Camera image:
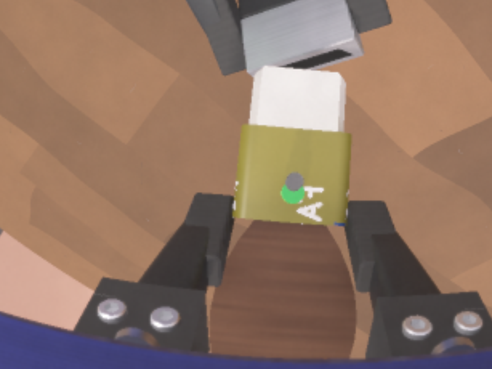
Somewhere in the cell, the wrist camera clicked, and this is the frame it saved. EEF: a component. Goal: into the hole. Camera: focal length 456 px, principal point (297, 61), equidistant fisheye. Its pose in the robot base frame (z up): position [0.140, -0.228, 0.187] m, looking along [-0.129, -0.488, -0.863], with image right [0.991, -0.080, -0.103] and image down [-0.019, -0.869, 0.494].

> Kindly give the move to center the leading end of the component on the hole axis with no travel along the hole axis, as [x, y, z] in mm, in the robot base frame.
[1.5, -4.8, -3.9]
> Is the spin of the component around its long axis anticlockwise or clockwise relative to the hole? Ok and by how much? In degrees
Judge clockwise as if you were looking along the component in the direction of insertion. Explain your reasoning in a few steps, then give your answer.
Across its tip, its midline runs from (257, 68) to (344, 76)
Matched to the hole, that would run from (261, 74) to (343, 70)
So it's rolled about 23° clockwise
So: 23 degrees clockwise
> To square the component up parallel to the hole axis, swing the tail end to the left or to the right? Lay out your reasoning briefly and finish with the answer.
Tip at (301, 72)
50 mm back along its center line: (284, 283)
If it were straight, that would be at (340, 282)
The difference has a component of 56.2 px to the left
At about 4.57 px/mm, that's 56.2 / 4.57 = 12.3 mm
Its tail end leans asin(12.3 / 50) = 14° that way, so its tip points to the right
So: Right
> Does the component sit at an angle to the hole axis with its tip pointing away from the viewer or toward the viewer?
Toward
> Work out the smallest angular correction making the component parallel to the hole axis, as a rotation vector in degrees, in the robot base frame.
[-4, 11, 9]
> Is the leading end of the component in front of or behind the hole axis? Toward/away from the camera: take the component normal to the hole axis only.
In front
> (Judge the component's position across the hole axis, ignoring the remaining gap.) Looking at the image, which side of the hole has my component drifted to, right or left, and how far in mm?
Left, 1.7 mm
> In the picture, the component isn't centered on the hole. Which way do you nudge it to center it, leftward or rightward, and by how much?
Rightward, 1.7 mm
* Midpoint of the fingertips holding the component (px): (289, 211)
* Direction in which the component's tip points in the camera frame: [0.08, -0.94, 0.34]
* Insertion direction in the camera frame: [-0.16, -0.89, 0.43]
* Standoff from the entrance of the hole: 4.8 mm
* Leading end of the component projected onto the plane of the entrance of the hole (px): (297, 55)
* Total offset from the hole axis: 6.4 mm
